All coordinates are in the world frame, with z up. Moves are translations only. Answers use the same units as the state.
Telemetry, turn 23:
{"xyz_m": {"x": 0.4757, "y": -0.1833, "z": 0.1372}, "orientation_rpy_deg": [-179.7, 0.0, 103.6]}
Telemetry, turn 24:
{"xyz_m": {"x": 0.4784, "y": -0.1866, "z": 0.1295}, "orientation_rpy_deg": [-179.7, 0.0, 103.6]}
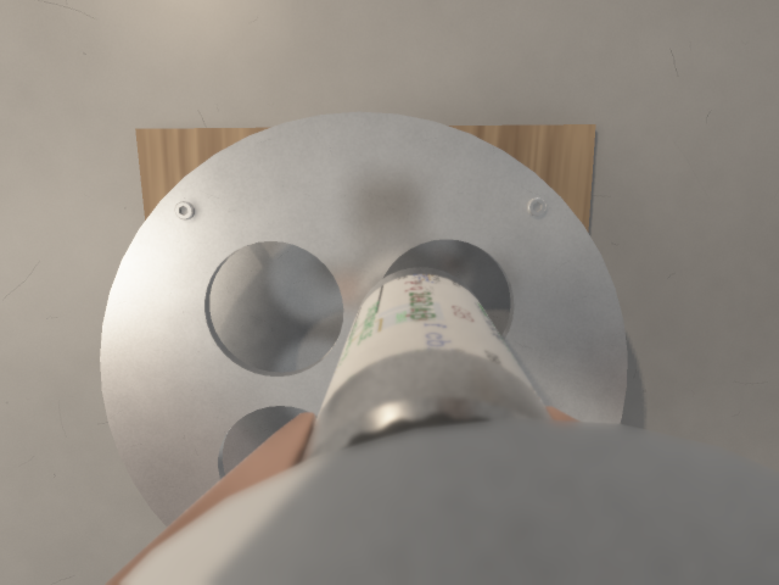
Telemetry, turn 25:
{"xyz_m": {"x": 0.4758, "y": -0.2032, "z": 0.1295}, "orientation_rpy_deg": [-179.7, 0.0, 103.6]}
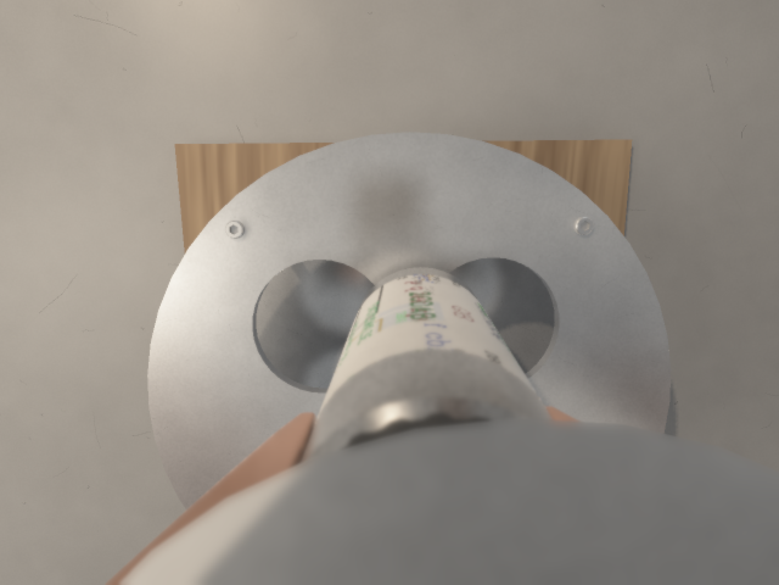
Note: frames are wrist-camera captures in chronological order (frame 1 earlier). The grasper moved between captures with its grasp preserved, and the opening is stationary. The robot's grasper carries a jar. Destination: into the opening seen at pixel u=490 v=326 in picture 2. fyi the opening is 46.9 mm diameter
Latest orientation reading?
[-179.7, 0.0, 103.6]
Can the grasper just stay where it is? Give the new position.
{"x": 0.4758, "y": -0.2032, "z": 0.1295}
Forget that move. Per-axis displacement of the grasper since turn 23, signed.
{"x": 0.0001, "y": -0.0199, "z": -0.0077}
